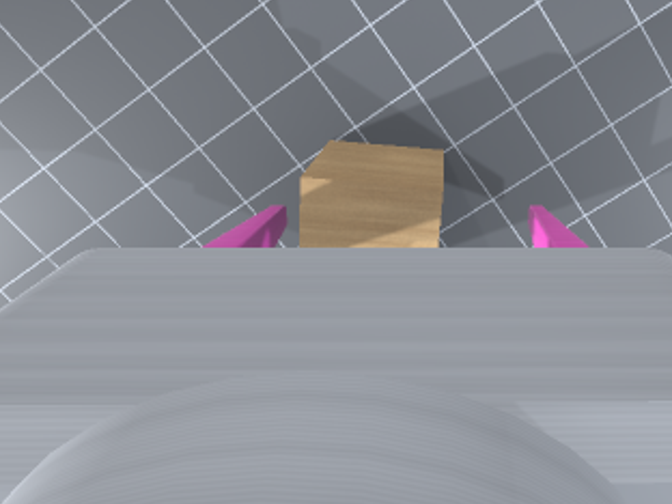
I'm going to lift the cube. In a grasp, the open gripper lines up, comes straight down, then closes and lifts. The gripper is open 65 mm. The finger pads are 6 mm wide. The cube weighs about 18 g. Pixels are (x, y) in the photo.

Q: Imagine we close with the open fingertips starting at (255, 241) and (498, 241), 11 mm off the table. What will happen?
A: It's held firmly, and lifts cleanly.
